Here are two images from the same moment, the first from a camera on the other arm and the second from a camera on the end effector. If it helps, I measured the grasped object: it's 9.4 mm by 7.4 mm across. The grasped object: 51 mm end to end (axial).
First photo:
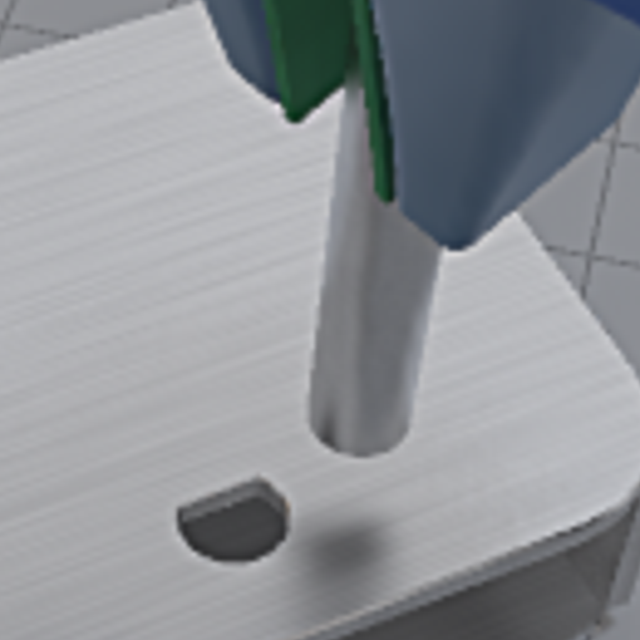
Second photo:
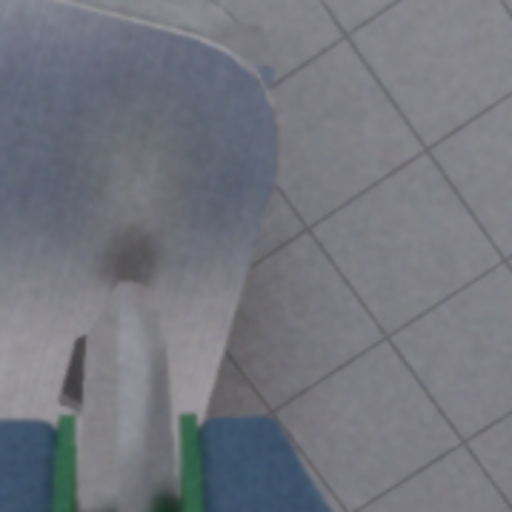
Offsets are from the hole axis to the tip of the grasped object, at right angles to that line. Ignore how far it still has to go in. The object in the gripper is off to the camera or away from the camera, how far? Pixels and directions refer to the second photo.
To the camera, 11.5 mm.
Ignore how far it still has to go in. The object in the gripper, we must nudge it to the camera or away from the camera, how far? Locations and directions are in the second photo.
Away from the camera, 11.5 mm.
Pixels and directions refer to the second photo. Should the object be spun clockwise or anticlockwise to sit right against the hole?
anticlockwise
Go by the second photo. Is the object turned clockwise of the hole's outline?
Yes.
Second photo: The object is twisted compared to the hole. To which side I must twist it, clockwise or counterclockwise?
Counterclockwise
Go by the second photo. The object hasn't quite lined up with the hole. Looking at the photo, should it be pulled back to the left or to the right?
It should be pulled back to the left.
